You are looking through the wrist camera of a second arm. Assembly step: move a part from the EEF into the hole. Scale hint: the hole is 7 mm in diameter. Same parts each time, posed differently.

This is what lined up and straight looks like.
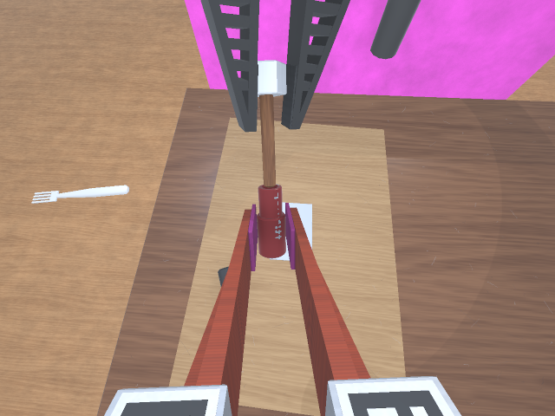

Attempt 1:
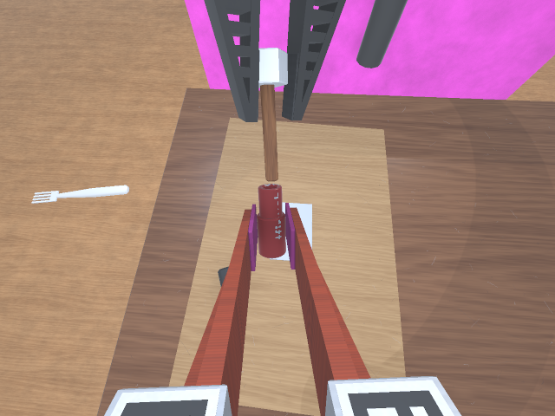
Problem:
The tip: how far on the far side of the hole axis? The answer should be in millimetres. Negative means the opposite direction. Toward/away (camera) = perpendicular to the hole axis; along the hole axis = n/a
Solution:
-3
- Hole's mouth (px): [269, 186]

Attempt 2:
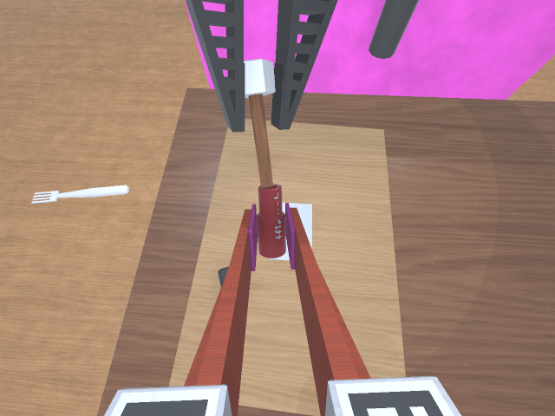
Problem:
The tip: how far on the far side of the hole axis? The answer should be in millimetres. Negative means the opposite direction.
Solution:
-2
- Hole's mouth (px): [269, 186]

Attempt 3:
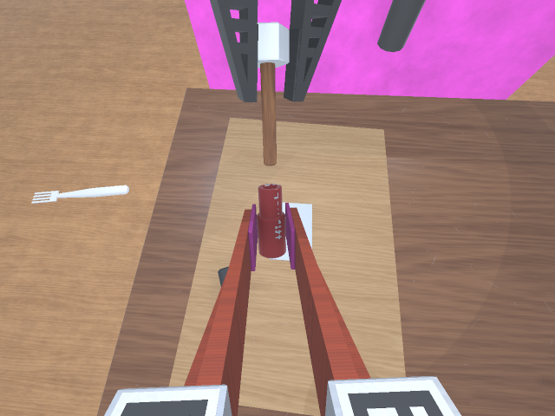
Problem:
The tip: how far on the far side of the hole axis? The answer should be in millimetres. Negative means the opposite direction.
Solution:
-4
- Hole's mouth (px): [269, 186]

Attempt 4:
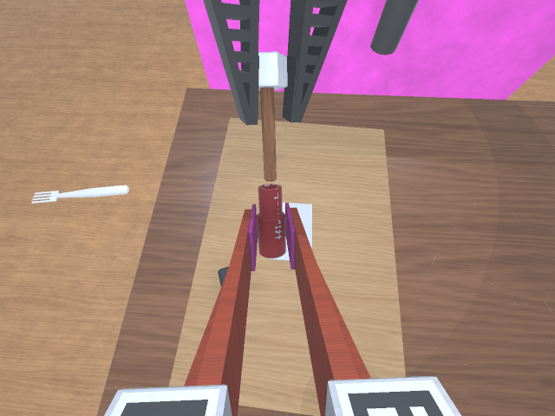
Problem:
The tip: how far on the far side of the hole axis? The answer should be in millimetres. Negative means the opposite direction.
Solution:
0
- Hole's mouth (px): [269, 186]
